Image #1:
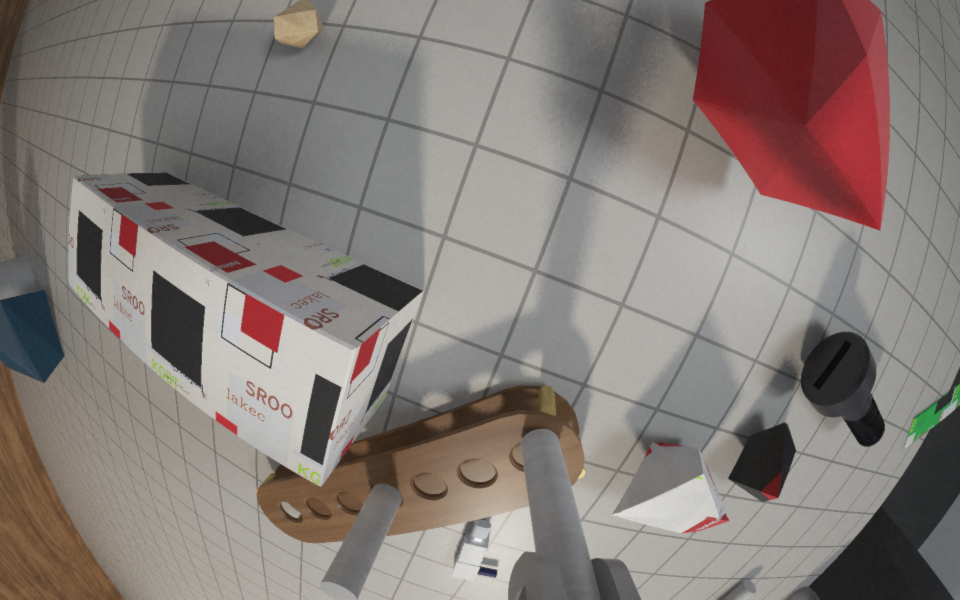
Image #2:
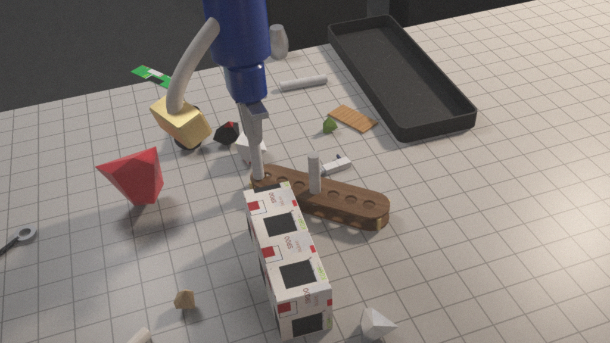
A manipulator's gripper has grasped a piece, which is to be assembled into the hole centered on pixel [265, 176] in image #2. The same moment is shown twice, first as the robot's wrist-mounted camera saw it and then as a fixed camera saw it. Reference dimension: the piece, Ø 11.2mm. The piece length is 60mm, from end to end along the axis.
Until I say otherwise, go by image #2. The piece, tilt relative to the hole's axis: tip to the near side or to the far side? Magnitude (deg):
8.1° to the near side

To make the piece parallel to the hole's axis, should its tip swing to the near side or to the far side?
far side

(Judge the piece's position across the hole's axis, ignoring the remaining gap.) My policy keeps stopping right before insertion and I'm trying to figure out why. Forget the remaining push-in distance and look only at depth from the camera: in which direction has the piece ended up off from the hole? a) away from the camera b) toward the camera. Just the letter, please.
b

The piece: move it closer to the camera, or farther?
Farther

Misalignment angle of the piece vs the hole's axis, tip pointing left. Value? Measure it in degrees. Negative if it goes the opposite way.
-0.7

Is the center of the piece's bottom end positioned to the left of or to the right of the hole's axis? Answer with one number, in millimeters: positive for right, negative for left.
-6.3

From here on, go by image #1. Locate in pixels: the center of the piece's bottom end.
(539, 443)

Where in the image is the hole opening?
(530, 457)

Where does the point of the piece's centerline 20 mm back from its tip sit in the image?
(549, 492)

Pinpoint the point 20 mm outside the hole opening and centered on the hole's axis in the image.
(529, 502)

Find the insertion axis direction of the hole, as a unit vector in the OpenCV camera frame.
[0.13, -0.23, 0.96]

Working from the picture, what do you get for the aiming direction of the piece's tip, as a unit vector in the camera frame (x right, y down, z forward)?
[0.00, -0.29, 0.96]

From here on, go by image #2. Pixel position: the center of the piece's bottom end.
(258, 176)

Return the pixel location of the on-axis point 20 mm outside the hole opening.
(263, 160)

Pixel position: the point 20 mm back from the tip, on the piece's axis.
(256, 159)

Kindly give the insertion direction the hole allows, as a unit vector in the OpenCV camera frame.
[0.05, 0.76, 0.65]

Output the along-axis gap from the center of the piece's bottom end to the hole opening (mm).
1.2

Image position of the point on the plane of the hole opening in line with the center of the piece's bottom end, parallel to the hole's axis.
(259, 177)

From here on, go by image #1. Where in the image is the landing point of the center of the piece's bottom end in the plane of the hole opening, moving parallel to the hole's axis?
(539, 441)

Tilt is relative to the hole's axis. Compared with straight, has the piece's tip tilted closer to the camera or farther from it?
Closer to the camera.

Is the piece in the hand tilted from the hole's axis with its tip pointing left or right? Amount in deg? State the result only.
7.1° left
